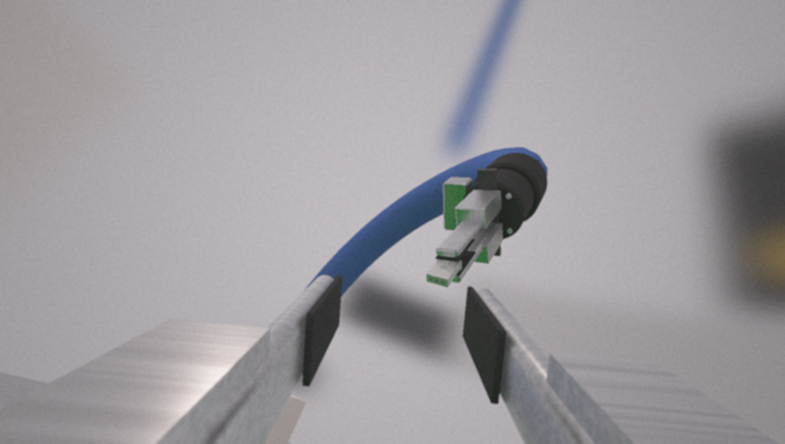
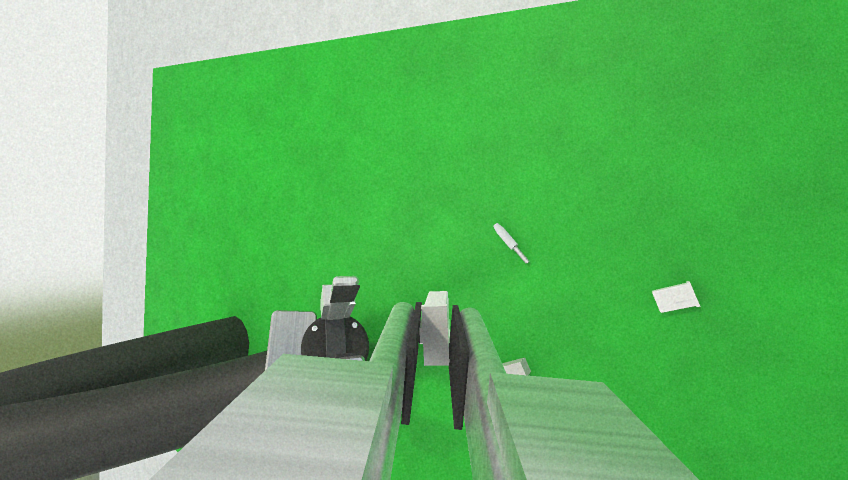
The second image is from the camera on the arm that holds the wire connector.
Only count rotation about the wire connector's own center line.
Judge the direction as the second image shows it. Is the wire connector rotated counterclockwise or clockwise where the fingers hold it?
Counterclockwise
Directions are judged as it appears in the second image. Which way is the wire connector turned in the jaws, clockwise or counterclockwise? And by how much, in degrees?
7.5° counterclockwise
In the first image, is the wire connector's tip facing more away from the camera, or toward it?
Toward
